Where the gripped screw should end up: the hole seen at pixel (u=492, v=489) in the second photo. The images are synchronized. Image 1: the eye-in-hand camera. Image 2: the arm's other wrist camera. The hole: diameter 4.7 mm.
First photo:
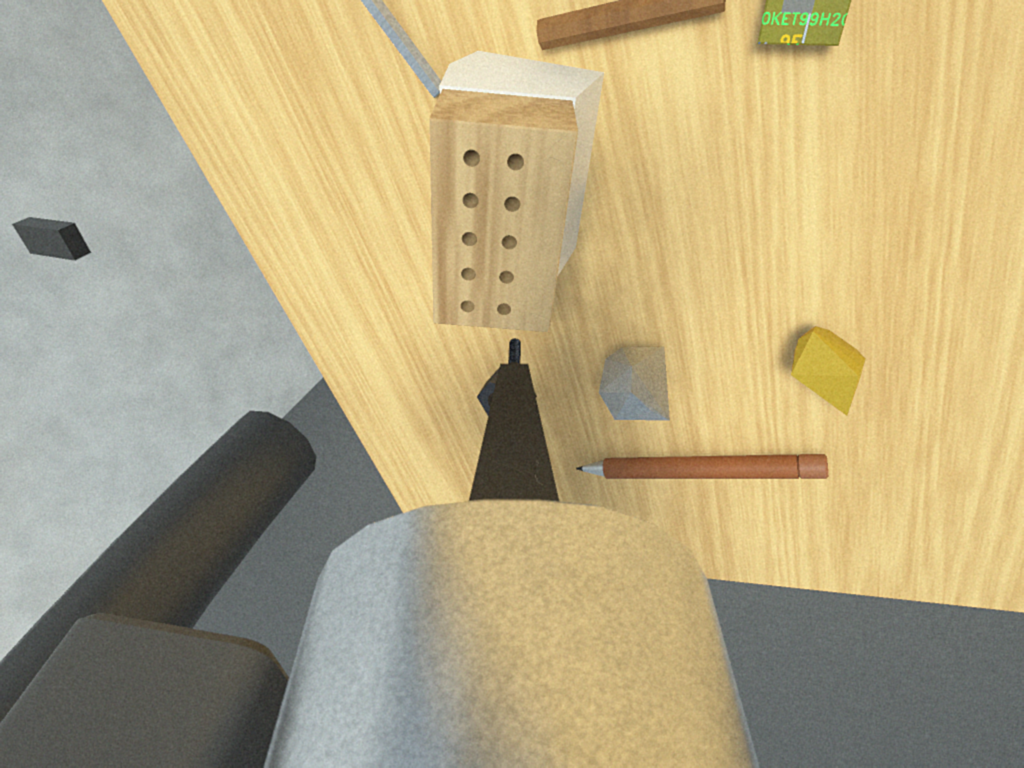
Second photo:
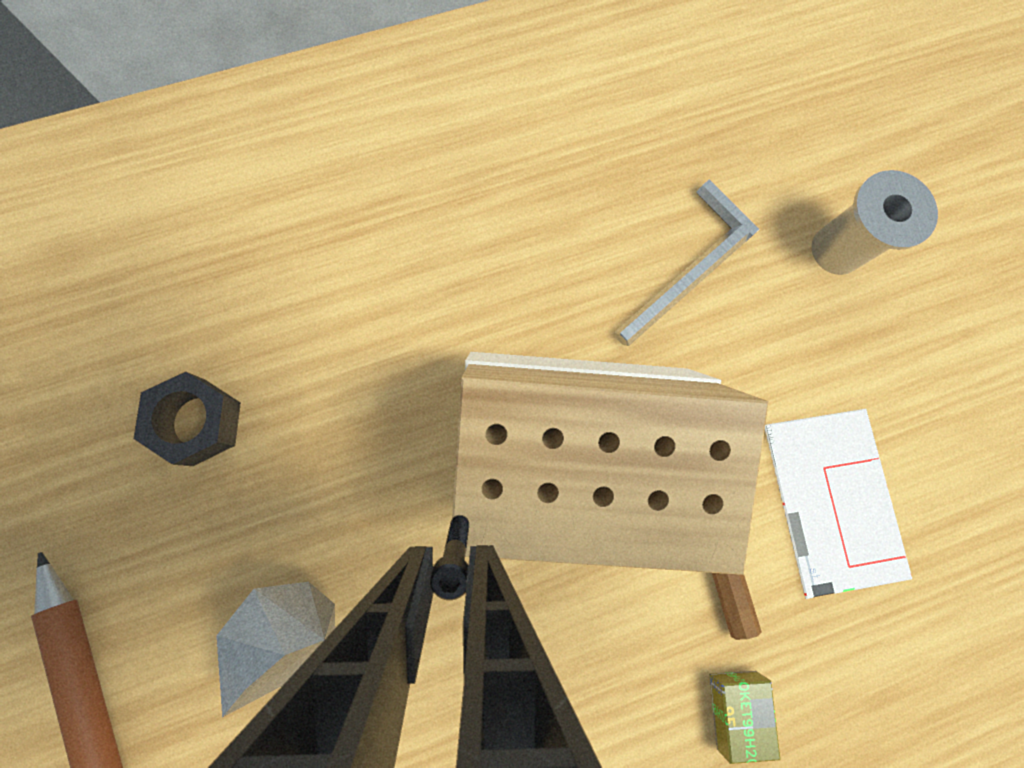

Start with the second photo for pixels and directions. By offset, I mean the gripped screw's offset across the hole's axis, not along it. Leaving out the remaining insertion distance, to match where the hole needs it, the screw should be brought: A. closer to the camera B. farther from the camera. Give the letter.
A
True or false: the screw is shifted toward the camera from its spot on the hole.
False
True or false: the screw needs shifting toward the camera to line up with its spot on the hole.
True
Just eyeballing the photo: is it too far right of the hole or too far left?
It's too far left.
